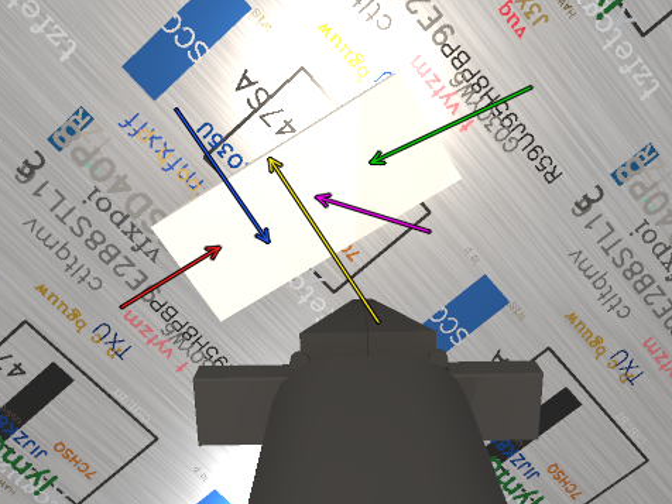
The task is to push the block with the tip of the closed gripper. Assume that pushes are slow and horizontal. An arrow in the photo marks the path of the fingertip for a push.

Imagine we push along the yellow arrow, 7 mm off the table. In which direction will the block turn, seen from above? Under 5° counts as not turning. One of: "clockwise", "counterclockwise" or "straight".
clockwise
